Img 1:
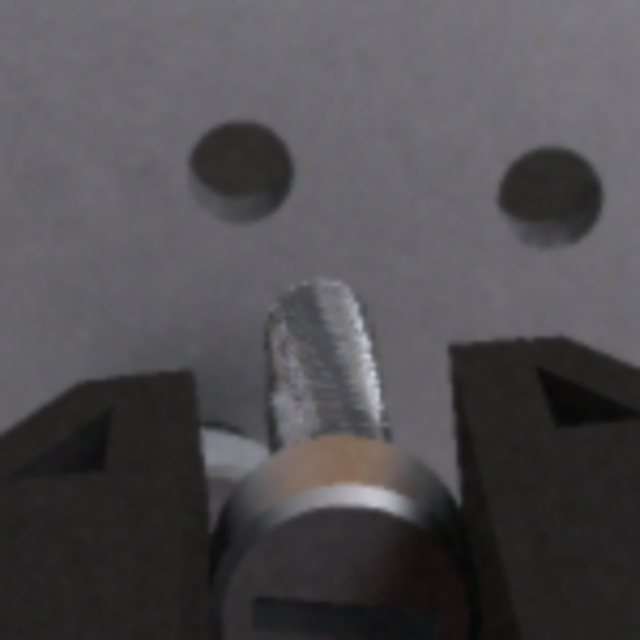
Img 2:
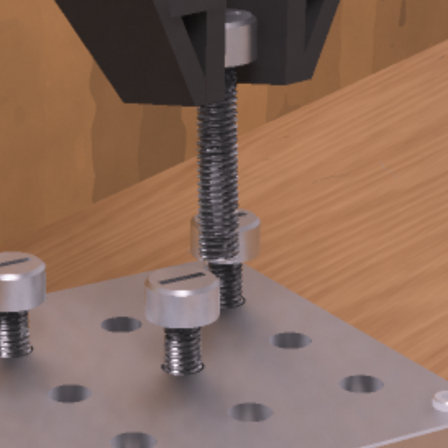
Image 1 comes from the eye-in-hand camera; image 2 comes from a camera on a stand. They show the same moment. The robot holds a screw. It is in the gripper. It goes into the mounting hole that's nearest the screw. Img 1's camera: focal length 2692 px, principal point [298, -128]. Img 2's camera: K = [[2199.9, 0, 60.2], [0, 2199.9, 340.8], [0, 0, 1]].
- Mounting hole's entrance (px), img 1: [240, 172]
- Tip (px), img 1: [318, 330]
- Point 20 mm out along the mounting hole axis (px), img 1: [248, 259]
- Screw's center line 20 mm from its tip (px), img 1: [332, 477]
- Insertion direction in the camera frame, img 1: [-0.04, -0.13, 0.99]
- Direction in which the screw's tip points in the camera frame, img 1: [-0.02, -0.18, 0.98]
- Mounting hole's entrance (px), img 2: [250, 412]
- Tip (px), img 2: [218, 256]
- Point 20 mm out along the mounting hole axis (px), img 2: [250, 286]
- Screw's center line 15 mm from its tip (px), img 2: [217, 155]
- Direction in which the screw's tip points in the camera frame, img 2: [0.04, 0.94, 0.34]
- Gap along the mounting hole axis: 24.5 mm
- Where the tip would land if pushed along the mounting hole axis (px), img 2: [219, 412]
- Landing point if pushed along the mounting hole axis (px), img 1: [299, 213]
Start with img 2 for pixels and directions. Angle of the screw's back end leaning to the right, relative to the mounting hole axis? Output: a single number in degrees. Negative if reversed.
-1
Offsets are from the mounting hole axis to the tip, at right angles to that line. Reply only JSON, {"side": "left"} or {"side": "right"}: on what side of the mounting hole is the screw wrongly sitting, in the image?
{"side": "left"}
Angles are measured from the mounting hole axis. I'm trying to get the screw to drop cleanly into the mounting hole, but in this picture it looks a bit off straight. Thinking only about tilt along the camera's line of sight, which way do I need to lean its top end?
Toward the camera
